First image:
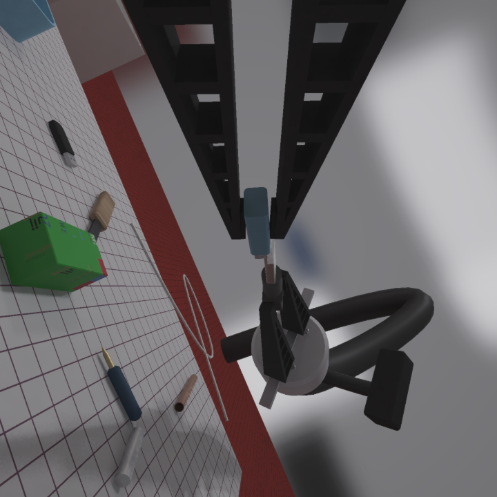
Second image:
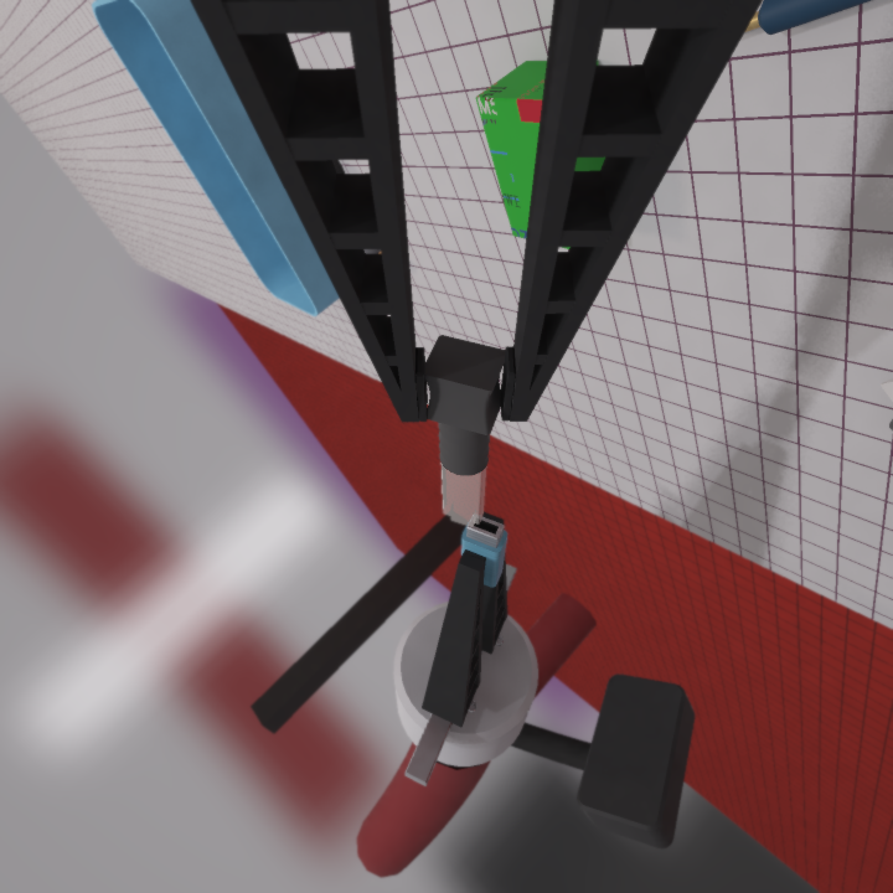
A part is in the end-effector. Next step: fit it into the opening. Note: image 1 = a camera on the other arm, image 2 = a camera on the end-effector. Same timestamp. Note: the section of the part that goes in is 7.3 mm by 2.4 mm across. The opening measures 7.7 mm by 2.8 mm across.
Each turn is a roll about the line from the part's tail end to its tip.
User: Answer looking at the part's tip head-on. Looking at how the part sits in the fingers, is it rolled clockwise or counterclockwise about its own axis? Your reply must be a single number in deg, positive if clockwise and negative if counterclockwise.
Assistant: -19

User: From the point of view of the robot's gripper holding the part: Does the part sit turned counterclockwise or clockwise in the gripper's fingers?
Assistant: clockwise

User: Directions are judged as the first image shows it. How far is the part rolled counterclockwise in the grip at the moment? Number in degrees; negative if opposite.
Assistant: 19

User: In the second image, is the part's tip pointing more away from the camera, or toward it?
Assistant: away

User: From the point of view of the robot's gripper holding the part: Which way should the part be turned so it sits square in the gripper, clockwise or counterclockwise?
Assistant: counterclockwise
